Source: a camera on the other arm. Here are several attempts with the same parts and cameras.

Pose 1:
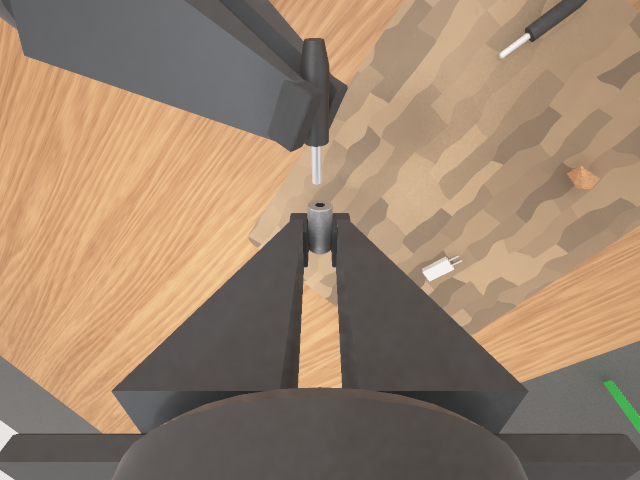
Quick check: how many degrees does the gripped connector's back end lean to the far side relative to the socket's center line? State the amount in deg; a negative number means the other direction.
-8
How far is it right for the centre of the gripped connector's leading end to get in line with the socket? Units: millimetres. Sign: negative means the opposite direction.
1.3
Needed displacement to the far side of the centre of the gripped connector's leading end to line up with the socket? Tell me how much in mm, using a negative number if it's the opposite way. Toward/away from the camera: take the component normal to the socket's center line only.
2.5
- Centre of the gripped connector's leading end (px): (317, 183)

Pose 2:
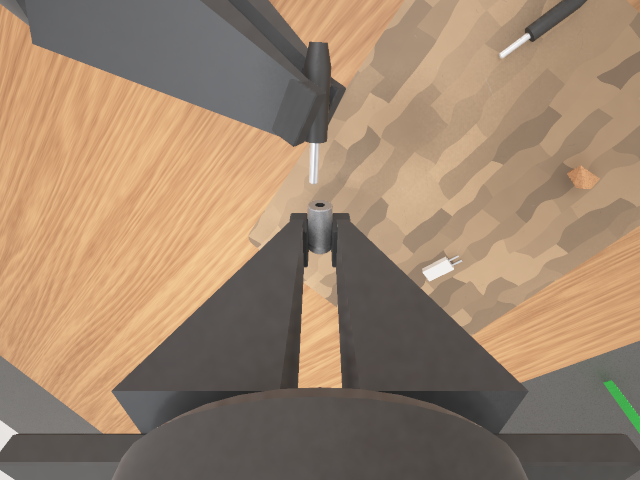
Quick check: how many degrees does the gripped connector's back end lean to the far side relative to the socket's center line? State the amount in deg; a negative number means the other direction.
1
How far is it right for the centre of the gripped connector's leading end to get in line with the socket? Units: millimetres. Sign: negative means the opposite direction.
2.9
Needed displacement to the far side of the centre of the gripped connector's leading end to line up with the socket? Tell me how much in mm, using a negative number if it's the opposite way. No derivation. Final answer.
-0.3
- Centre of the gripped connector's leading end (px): (313, 183)

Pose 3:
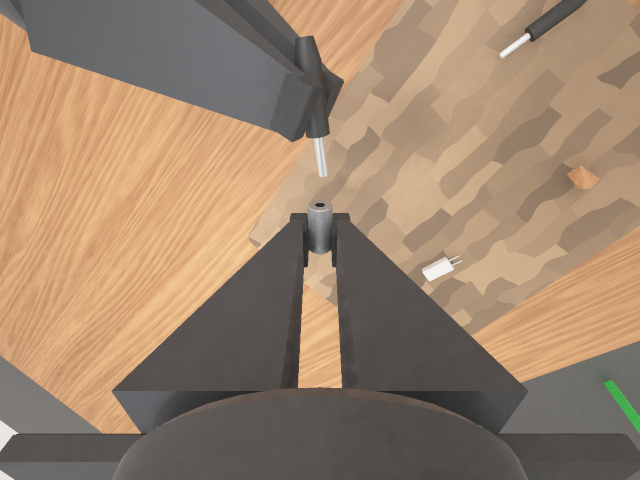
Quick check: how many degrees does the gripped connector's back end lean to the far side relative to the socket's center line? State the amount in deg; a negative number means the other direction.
-3
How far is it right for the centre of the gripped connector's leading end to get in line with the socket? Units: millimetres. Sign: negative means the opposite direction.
-1.5
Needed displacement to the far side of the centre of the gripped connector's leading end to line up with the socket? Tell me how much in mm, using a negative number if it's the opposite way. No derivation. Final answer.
-3.3
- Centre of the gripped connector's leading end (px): (323, 176)

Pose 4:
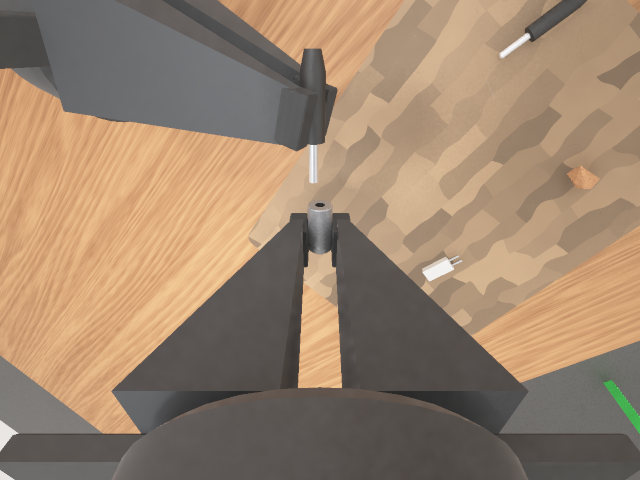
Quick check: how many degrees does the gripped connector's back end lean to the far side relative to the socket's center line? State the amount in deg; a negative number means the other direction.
0
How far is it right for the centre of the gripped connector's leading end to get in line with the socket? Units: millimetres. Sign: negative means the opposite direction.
2.8
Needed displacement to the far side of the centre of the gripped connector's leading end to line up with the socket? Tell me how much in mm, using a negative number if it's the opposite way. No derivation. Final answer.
-5.5
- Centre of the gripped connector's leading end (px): (313, 182)

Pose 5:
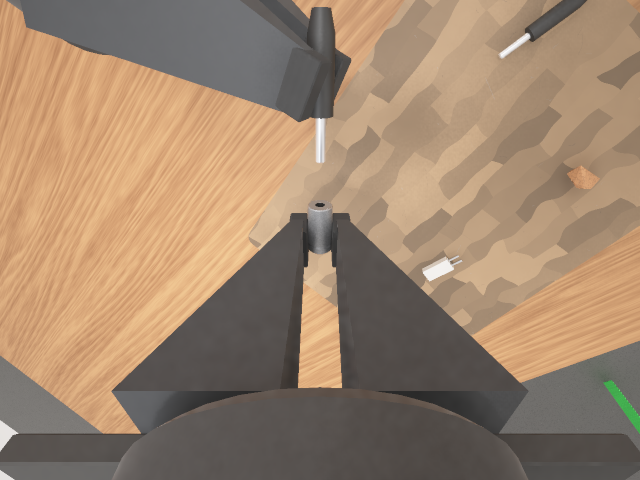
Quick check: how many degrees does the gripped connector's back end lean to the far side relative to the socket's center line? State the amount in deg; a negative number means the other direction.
0
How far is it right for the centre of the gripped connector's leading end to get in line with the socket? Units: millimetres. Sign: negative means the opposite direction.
-0.1
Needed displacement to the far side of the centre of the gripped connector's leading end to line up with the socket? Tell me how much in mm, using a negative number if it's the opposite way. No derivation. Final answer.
-0.1
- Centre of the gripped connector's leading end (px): (320, 162)

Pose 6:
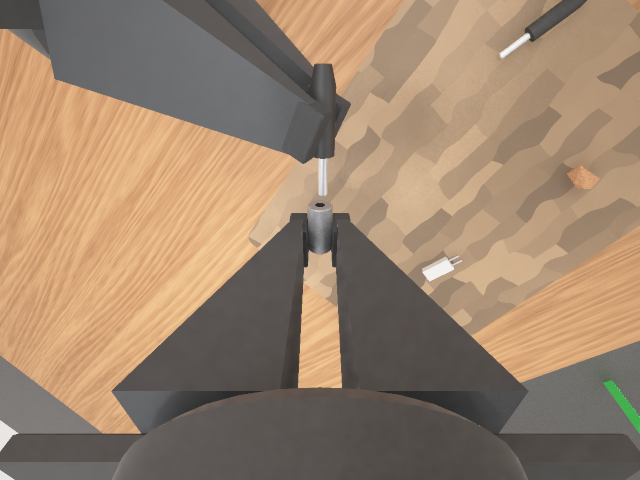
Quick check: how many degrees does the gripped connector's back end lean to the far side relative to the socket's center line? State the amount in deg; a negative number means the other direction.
-1
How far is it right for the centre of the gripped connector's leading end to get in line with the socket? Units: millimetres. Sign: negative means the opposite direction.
-1.2
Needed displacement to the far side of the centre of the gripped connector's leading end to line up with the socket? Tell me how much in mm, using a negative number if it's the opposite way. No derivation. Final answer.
-2.4
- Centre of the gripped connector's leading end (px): (322, 194)

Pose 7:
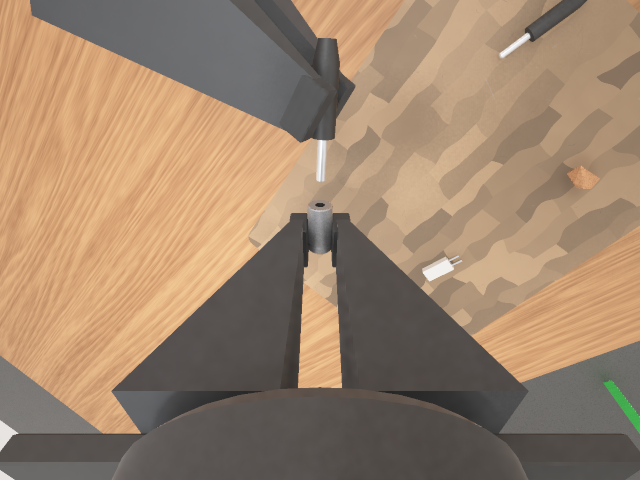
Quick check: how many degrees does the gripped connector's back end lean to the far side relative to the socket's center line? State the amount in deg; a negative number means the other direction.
2
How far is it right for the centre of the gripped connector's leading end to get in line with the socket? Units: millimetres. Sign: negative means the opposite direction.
-0.2
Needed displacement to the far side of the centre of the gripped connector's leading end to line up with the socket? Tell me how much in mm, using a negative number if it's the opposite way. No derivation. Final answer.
0.0
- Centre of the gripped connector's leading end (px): (320, 181)

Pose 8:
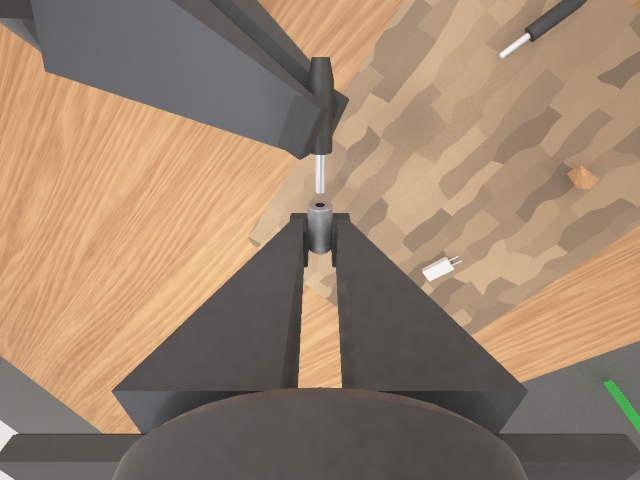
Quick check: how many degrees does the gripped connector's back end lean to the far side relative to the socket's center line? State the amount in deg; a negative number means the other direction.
0
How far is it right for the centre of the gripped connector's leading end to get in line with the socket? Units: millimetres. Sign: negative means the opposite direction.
0.0
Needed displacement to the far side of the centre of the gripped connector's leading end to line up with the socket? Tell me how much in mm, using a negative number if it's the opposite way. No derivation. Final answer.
0.0
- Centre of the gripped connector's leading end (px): (320, 192)
